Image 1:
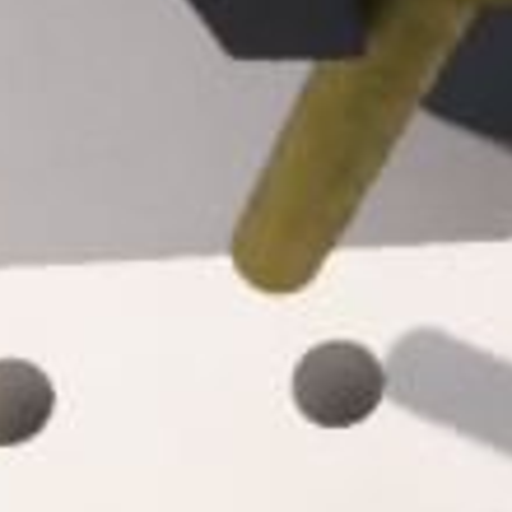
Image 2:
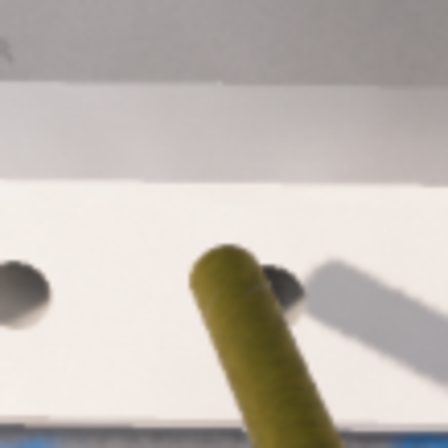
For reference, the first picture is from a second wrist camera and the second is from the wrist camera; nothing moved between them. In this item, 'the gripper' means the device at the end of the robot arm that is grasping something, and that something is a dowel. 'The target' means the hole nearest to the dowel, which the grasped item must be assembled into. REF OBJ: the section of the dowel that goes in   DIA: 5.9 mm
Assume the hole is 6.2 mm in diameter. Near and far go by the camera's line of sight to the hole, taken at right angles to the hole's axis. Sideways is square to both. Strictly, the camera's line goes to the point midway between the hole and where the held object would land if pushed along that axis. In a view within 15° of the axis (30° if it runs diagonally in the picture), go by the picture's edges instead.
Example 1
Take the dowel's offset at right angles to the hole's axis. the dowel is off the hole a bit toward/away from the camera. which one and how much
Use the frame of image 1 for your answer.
away, 5.8 mm
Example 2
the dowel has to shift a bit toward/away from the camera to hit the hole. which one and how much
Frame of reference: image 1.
toward, 5.8 mm
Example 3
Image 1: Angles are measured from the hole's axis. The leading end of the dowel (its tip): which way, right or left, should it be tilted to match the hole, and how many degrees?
Right, 14°
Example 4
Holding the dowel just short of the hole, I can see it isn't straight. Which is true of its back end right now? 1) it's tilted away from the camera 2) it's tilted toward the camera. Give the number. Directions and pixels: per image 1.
2
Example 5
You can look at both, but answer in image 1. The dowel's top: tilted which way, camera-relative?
Toward the camera.
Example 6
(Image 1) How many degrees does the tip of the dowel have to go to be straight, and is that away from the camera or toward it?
13°, toward the camera
